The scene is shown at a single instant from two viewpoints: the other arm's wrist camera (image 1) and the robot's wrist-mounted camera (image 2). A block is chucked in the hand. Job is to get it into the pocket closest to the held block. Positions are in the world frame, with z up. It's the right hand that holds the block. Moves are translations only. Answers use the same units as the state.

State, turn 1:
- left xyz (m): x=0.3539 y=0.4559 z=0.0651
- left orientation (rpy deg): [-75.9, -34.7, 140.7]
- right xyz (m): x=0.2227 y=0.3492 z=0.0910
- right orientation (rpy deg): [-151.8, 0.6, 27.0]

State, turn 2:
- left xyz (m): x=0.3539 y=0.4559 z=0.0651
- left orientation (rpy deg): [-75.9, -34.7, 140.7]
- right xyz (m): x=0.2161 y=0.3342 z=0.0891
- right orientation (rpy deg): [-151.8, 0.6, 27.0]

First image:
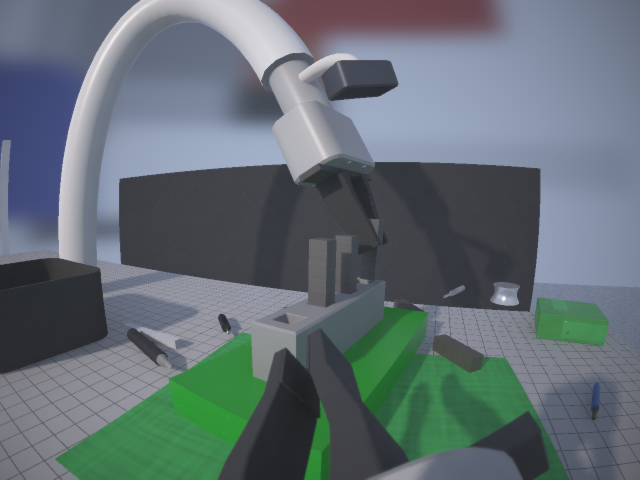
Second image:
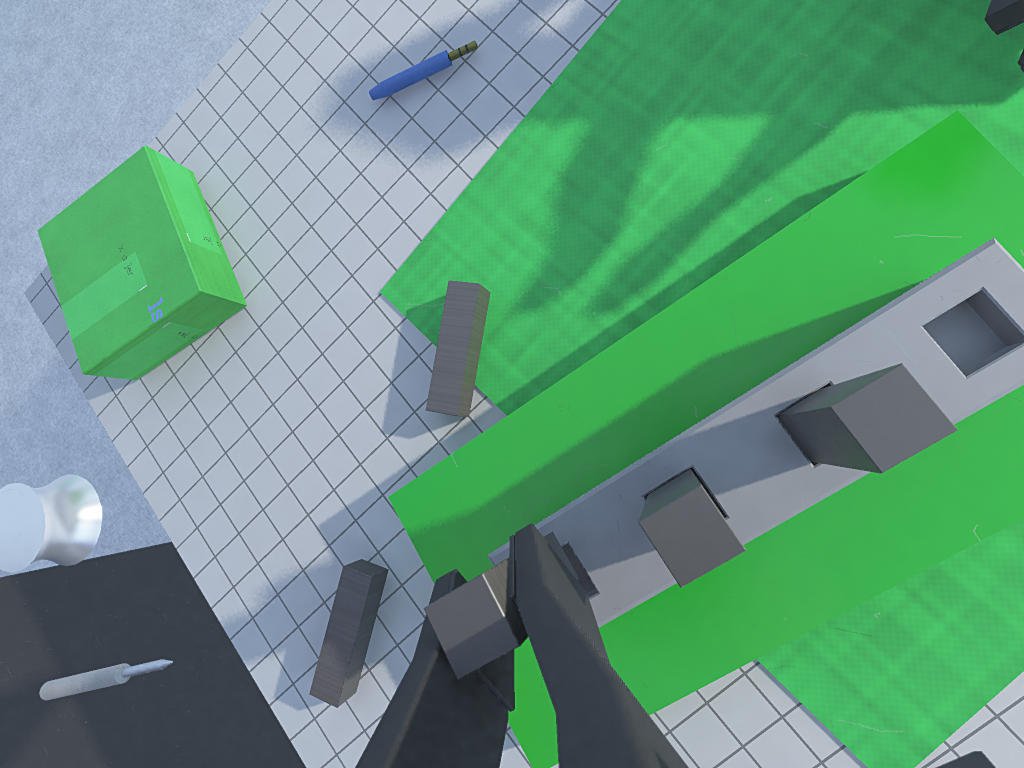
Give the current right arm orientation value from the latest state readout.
[-151.8, 0.6, 27.0]
